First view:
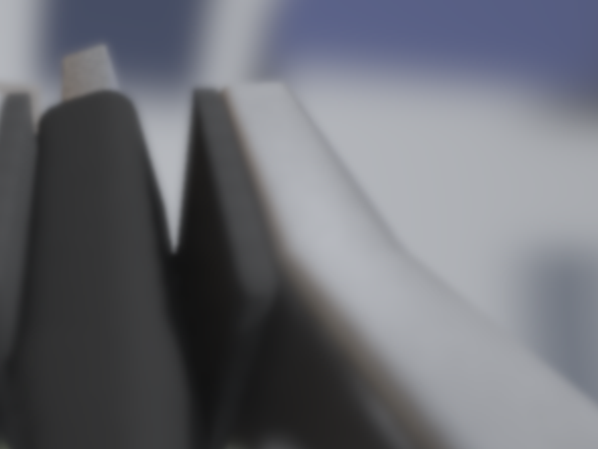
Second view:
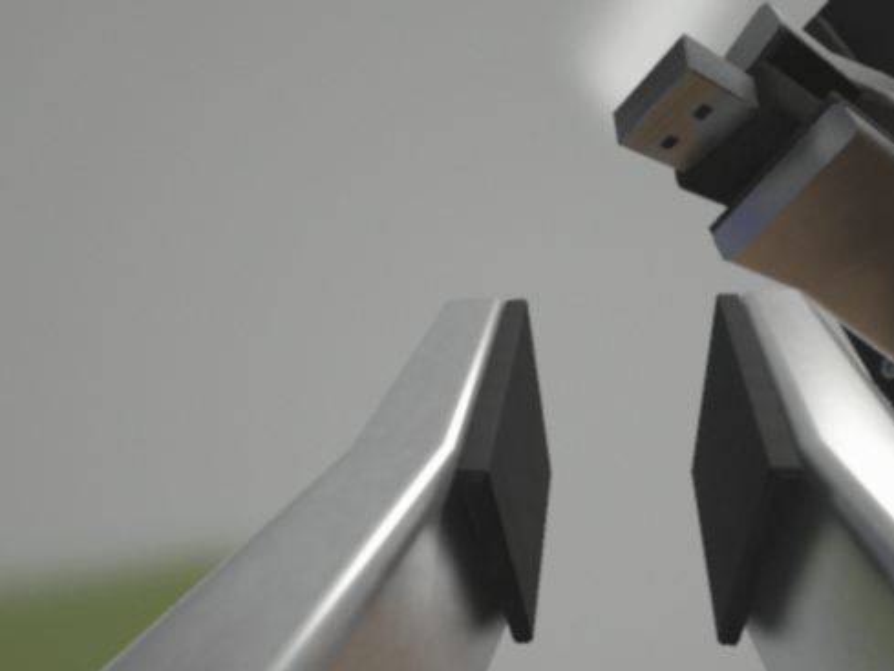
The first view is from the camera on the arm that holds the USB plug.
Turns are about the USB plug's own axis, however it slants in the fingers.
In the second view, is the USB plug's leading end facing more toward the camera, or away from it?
Toward

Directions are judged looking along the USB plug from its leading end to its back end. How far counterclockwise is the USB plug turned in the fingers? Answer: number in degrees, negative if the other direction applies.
-16

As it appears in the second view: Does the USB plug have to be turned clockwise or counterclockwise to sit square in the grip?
Counterclockwise

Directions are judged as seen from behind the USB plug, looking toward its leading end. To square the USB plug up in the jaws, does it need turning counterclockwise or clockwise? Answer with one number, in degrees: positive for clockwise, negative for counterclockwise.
16

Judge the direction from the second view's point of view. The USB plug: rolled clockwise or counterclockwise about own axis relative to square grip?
Clockwise
